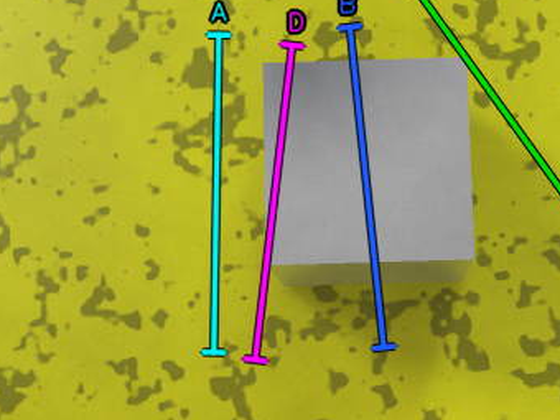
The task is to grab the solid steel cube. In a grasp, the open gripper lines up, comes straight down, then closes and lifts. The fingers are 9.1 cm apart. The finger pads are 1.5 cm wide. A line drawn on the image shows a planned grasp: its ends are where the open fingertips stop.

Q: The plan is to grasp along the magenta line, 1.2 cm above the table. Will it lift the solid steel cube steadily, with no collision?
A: No
